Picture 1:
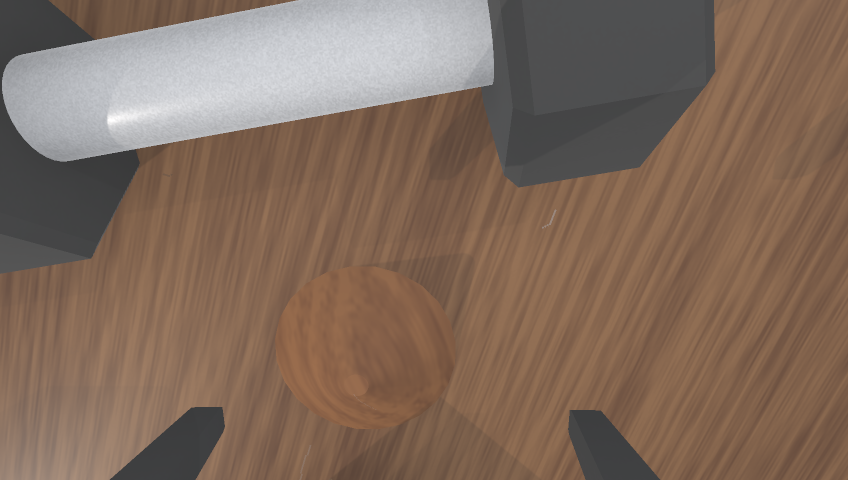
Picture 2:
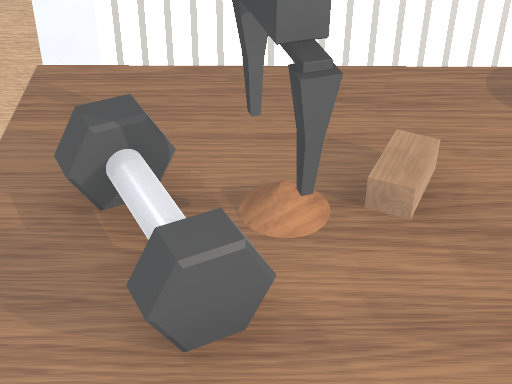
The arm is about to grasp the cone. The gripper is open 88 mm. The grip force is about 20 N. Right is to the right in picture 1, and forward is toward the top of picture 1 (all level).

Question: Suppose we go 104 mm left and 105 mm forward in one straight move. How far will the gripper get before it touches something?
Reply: About 55 mm
